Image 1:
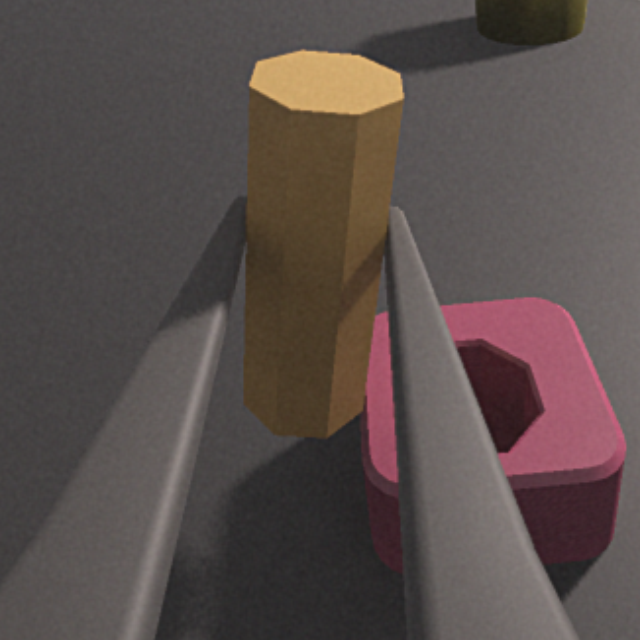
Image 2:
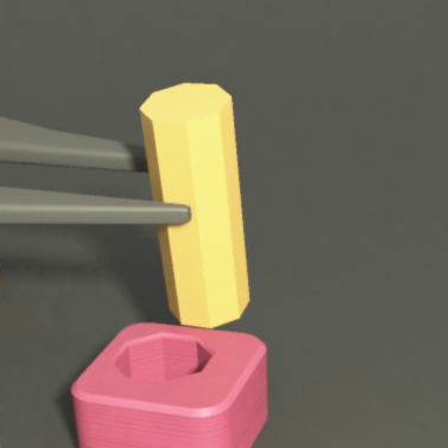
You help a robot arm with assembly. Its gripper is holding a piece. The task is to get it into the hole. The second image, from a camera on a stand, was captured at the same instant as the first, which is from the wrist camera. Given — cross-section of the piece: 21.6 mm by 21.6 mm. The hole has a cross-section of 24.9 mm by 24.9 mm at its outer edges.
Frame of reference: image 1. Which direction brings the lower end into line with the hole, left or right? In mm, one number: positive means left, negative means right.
-29.5

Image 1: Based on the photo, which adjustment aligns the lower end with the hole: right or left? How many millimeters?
right, 29.5 mm

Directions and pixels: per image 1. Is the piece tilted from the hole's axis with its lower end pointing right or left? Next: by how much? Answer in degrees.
left, 10 degrees

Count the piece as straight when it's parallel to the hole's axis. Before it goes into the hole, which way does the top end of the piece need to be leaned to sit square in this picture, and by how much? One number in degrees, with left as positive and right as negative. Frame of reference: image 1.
10°

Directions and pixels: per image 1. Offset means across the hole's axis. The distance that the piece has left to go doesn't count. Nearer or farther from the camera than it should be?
farther

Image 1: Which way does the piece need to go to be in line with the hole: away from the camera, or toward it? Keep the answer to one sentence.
It needs to go toward the camera.
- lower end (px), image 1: [304, 388]
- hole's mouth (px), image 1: [465, 393]
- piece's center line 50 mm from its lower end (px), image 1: [322, 152]
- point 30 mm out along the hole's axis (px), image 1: [463, 264]
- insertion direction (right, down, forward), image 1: [0.08, 0.88, 0.48]
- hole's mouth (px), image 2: [162, 356]
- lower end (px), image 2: [209, 304]
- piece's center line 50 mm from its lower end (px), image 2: [190, 146]
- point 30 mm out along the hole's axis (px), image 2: [154, 252]
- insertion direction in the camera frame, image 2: [0.08, 0.85, 0.52]
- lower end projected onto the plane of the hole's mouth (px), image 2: [209, 311]
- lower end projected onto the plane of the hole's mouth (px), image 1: [306, 395]

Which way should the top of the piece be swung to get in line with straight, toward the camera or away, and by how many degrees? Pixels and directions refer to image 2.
Away from the camera, 9°
